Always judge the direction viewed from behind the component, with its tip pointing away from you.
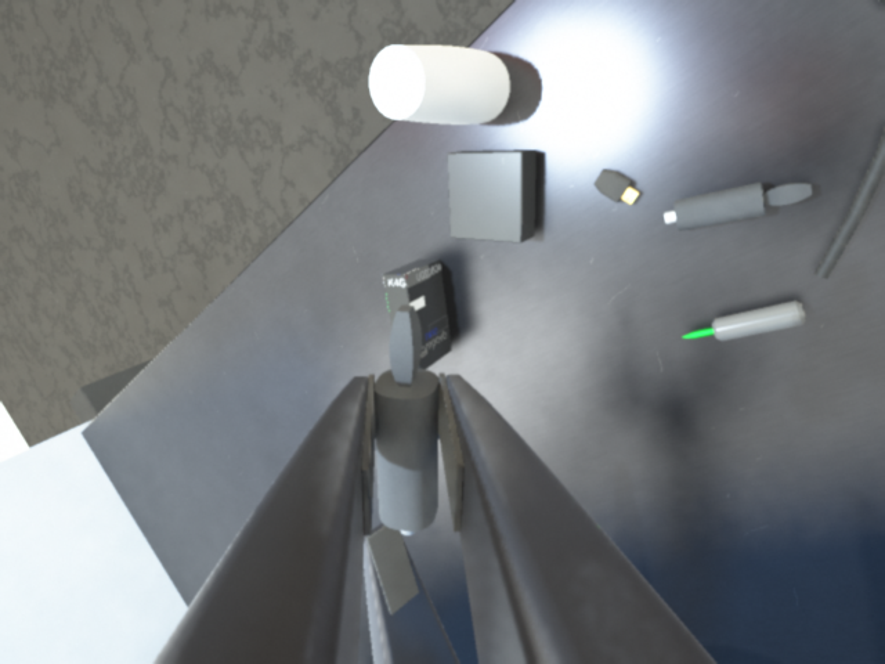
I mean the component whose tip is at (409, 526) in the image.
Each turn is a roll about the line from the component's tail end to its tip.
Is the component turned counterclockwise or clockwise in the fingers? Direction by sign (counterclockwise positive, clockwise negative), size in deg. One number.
-17
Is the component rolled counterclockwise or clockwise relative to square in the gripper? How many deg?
17° clockwise
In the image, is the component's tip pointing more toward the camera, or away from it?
away
